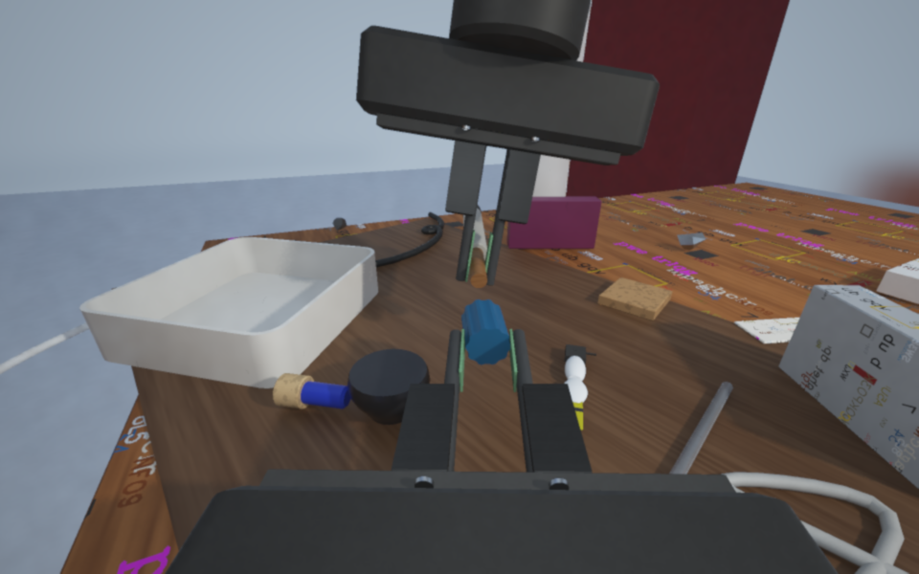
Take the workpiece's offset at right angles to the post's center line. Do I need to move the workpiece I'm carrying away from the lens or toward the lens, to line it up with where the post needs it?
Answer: I need to move it toward the lens.
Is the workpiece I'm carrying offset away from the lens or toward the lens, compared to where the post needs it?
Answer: It's offset away from the lens.
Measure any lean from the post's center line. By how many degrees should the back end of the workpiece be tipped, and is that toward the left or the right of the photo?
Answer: 4°, toward the left.
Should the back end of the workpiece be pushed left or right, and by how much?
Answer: Left, 4°
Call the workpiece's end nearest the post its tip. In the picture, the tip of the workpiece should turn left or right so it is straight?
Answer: right
